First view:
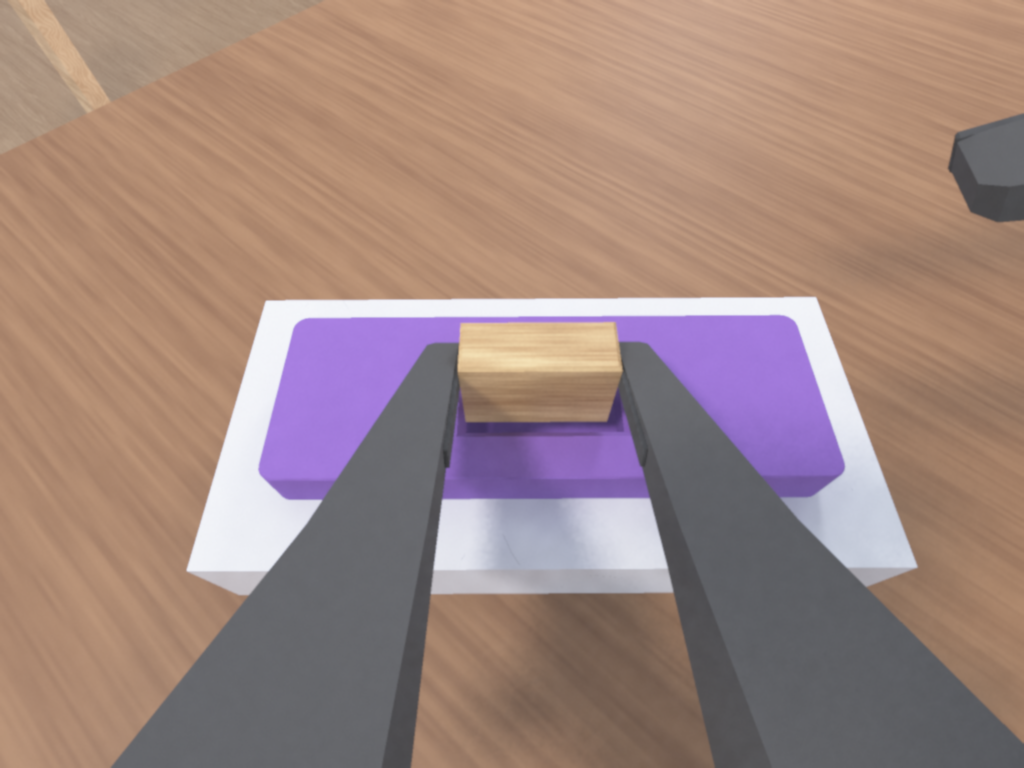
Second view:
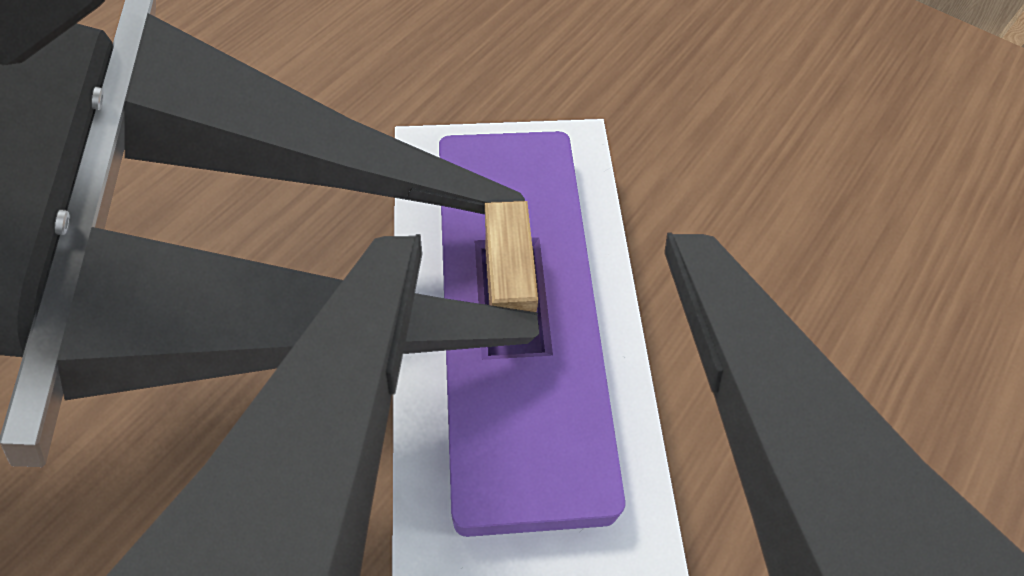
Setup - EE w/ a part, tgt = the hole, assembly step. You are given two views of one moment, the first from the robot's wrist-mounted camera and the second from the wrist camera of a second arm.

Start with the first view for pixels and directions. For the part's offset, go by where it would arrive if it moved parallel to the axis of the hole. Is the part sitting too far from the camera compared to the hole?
No
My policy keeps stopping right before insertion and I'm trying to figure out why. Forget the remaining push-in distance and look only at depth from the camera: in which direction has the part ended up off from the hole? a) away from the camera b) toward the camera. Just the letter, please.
b
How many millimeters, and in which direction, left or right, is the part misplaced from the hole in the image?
2 mm, left
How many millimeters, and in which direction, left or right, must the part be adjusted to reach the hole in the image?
2 mm, right
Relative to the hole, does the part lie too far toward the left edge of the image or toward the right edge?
It lies too far toward the left edge.
